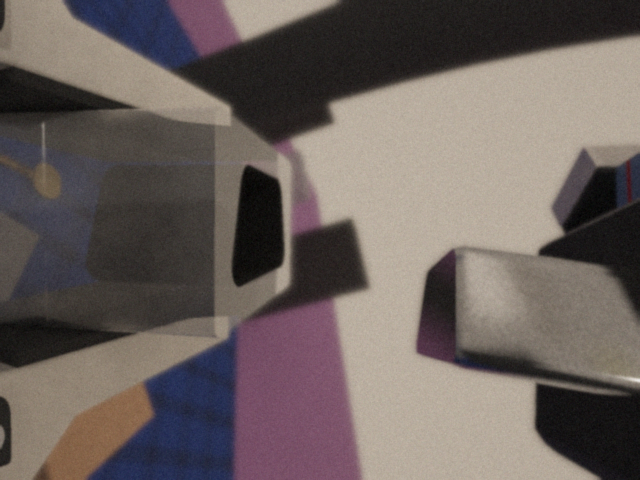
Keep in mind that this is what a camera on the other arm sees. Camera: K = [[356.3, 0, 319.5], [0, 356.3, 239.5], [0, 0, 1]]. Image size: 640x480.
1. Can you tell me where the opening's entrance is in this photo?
(265, 224)
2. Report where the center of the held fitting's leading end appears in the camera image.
(434, 307)
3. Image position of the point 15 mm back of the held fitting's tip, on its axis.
(542, 324)
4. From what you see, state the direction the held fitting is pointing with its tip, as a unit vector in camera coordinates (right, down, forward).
[-0.98, -0.14, 0.13]
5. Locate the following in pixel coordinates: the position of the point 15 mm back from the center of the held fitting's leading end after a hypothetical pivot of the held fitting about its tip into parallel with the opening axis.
(543, 312)
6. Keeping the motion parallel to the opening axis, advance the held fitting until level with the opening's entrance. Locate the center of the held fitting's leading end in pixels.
(250, 298)
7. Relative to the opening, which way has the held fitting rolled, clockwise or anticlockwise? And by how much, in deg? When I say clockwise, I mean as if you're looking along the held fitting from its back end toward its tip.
17.6° clockwise
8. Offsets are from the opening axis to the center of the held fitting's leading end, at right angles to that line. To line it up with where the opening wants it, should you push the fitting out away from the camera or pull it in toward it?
Push out
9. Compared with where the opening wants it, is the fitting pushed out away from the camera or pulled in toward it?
Pulled in
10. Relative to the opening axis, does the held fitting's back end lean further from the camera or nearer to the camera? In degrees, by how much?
0.5° further
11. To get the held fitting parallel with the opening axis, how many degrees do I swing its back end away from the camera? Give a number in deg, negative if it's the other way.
-0.5
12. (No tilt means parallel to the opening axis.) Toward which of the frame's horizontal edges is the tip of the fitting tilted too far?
Toward the top edge
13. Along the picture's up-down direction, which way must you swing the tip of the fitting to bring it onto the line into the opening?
Downward
